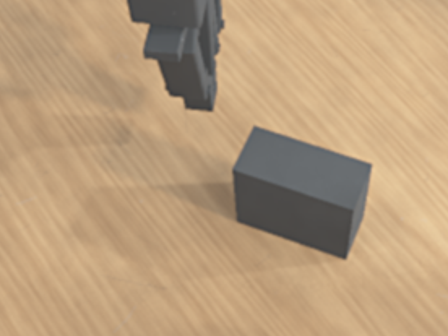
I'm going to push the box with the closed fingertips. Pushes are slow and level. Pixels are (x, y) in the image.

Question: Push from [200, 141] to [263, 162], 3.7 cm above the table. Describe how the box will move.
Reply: It slides along with almost no turn.
